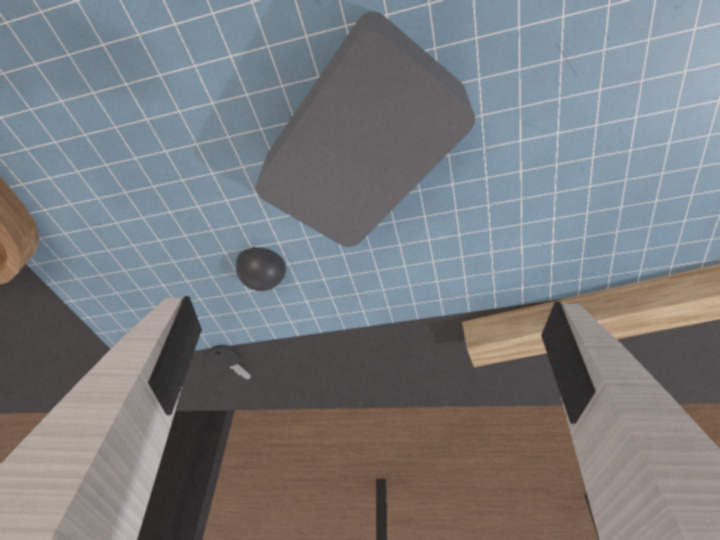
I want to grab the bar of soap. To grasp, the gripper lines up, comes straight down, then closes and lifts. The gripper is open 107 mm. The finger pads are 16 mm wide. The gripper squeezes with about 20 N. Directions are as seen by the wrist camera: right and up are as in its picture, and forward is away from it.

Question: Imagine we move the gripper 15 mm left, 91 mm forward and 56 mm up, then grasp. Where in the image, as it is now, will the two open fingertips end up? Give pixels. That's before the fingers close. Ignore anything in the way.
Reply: [231, 186] and [444, 188]

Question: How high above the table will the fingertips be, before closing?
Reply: 8 mm

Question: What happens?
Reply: It's held firmly, and lifts cleanly.

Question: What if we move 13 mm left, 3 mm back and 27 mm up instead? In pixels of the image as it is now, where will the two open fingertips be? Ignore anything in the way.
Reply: [150, 222] and [506, 226]

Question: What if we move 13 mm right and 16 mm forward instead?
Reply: [251, 308] and [566, 313]
